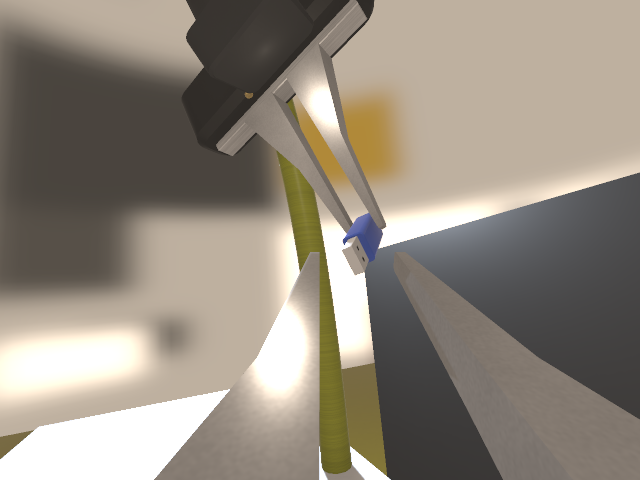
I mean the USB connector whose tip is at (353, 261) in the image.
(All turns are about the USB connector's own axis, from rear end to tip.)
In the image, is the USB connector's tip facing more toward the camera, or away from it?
toward
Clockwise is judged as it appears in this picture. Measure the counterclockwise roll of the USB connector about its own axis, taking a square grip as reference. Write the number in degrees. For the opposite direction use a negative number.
-12
